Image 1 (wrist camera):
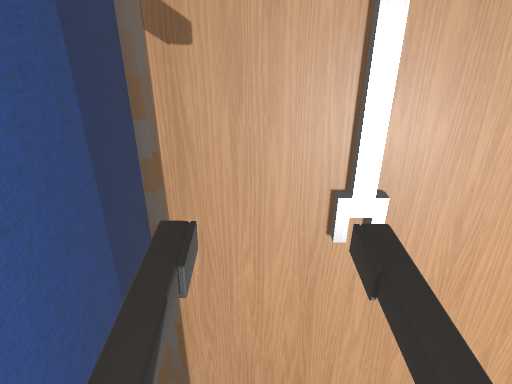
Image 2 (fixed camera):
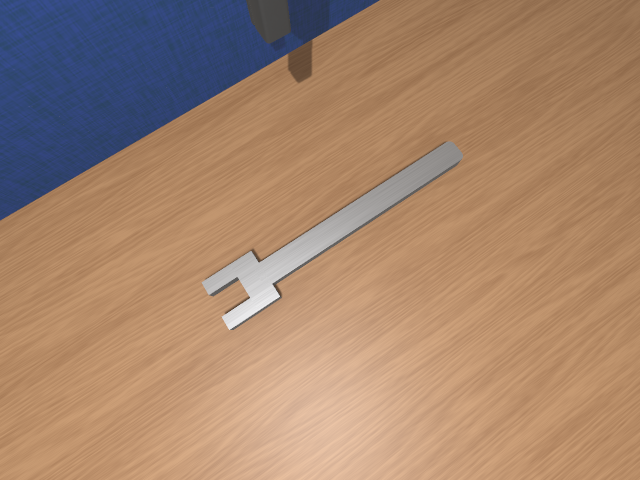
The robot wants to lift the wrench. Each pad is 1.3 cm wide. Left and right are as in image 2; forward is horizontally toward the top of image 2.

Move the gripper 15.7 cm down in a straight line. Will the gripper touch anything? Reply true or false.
false
